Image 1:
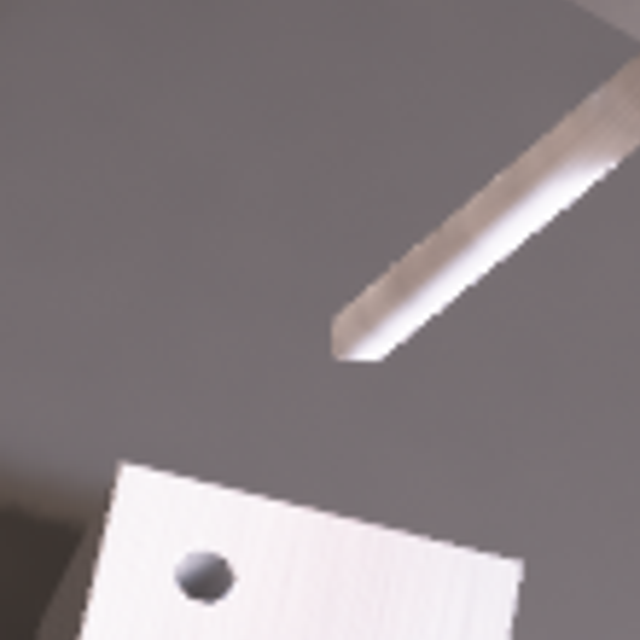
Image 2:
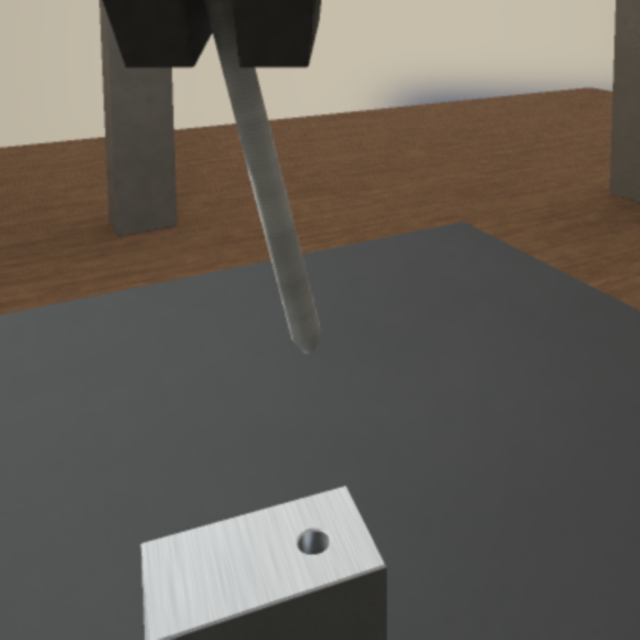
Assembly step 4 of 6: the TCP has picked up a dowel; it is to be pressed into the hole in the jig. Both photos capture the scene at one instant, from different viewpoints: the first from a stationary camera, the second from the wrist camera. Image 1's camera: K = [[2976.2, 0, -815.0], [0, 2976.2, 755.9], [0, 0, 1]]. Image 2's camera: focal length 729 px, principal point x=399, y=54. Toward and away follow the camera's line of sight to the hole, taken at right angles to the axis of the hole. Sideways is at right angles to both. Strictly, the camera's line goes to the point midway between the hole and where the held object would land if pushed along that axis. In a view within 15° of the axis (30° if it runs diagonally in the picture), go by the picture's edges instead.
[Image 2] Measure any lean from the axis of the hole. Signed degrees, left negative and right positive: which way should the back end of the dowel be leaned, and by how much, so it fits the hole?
+12°
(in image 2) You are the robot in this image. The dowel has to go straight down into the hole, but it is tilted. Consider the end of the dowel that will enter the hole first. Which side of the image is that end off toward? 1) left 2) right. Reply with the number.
2
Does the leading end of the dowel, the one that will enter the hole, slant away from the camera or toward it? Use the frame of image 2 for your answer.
away
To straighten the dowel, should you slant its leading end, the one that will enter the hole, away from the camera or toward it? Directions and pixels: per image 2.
toward
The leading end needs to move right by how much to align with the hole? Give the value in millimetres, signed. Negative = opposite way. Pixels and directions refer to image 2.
0.1
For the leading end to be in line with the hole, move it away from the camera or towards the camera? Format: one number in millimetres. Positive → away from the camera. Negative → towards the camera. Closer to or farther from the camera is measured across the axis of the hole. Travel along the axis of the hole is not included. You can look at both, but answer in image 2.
3.2
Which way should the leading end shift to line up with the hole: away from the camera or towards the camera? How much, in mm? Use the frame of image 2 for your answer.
Away, 3.2 mm
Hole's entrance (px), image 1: x=205, y=574
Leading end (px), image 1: x=342, y=350
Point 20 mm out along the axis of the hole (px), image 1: x=268, y=469
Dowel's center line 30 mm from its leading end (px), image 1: x=567, y=160
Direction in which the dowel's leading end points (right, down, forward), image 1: [-0.16, 0.31, 0.94]
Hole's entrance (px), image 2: x=314, y=540
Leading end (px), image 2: x=310, y=350
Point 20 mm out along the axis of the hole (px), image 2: x=312, y=427
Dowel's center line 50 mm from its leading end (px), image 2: x=231, y=40
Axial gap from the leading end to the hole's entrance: 34.9 mm
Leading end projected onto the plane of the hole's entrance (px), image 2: x=313, y=556
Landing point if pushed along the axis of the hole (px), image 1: x=222, y=547
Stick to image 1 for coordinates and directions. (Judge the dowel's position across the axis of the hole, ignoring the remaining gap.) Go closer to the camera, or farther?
Closer.
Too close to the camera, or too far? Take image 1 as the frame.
Too far.
